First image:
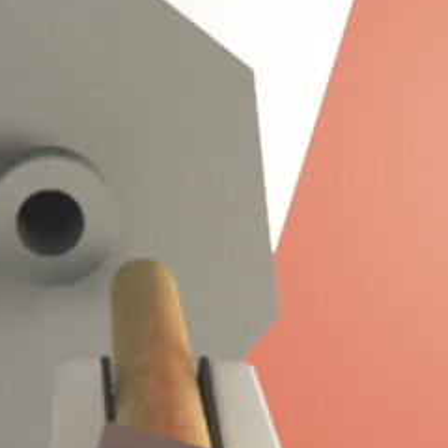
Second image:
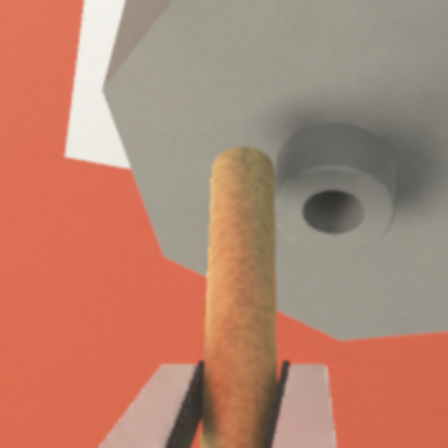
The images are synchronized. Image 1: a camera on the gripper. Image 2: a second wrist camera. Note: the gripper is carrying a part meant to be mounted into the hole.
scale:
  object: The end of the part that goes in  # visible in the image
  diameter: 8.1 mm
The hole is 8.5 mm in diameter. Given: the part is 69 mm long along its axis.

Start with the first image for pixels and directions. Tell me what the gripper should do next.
Tilt the part's tail end 4° right and 2° up in the image, pivoting on its tip. Shift the part 11.5 mm left and 8.3 mm up in the image. Then guide it straight in.
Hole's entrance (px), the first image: (50, 223)
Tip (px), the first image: (142, 289)
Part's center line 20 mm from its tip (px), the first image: (149, 344)
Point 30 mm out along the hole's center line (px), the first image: (62, 284)
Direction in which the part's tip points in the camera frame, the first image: [0.08, -0.21, 0.97]
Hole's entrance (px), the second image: (333, 212)
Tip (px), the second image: (243, 170)
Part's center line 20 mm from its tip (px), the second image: (241, 280)
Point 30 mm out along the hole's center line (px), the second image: (325, 393)
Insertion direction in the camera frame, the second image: [0.00, -0.68, 0.74]
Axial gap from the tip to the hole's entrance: 0.5 mm
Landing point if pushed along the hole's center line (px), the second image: (243, 167)
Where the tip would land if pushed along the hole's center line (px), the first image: (142, 288)
